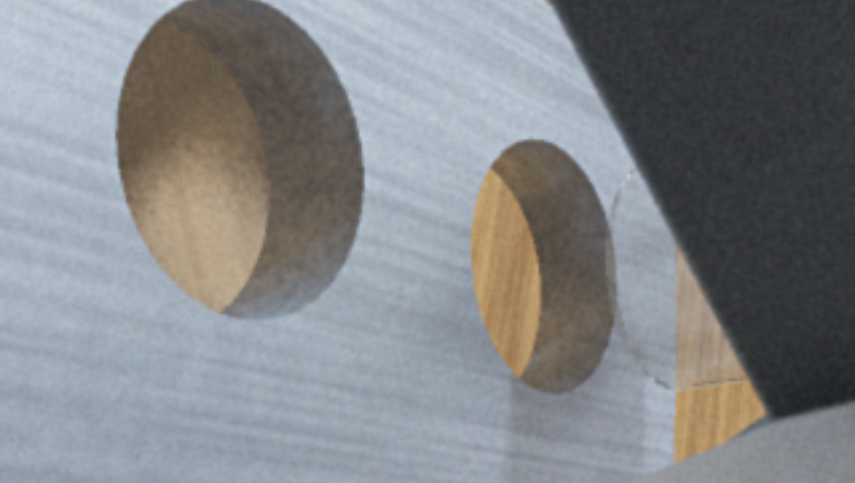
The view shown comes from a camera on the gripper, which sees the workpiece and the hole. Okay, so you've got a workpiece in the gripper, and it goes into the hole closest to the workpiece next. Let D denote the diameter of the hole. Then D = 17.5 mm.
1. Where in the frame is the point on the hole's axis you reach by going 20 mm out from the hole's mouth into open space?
(823, 216)
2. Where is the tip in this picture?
(656, 273)
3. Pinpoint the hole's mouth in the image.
(549, 264)
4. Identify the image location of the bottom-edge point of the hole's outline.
(566, 392)
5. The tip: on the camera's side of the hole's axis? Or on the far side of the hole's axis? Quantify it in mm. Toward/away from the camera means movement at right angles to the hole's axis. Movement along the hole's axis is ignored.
far side, 4.8 mm
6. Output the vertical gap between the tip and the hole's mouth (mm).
5.1 mm
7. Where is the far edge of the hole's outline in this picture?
(615, 254)
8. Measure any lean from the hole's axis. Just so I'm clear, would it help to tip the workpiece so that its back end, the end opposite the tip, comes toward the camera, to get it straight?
Yes
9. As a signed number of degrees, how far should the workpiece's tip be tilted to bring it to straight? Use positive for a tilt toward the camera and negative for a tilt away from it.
-3°
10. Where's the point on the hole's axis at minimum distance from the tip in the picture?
(618, 252)
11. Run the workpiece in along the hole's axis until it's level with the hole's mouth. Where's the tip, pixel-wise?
(590, 285)
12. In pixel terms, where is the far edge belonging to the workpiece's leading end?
(700, 264)
